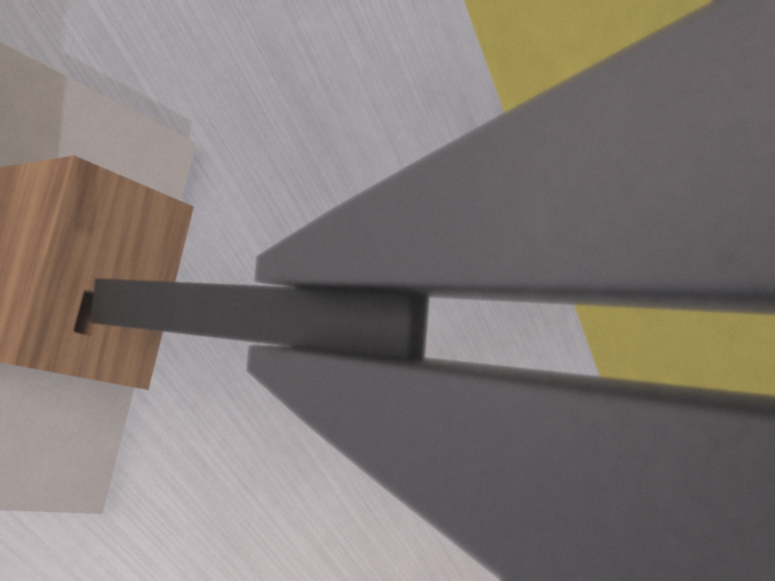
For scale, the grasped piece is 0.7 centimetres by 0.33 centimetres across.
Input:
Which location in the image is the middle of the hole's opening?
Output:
[88, 312]
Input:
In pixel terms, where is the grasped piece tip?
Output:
[101, 301]
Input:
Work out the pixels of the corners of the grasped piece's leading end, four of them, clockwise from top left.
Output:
[94, 278], [113, 280], [109, 324], [89, 323]
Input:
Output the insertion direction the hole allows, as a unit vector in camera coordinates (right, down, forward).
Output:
[-0.77, -0.03, 0.63]
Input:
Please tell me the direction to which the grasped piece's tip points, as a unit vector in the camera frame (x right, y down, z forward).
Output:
[-0.77, -0.03, 0.63]
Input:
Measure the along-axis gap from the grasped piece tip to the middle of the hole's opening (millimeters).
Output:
6.6 mm
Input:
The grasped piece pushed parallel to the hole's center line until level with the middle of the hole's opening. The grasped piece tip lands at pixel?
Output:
[80, 299]
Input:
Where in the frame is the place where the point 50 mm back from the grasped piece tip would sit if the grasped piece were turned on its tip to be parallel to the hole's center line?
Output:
[333, 319]
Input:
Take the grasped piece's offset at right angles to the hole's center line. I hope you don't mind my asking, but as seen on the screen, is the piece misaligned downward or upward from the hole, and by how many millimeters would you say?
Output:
Upward, 2.0 mm
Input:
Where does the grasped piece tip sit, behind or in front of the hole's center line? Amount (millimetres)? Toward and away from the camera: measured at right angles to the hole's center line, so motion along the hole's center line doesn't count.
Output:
in front, 1.7 mm
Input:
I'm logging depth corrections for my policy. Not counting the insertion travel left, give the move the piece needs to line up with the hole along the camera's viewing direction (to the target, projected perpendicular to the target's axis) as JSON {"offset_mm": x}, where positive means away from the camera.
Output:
{"offset_mm": 1.7}
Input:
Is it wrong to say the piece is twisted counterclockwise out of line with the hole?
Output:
No
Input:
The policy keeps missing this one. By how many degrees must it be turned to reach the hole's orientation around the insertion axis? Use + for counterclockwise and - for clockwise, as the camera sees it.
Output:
-10.1°
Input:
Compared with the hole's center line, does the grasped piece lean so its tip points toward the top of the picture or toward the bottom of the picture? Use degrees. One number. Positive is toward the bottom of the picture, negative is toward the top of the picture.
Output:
0.0
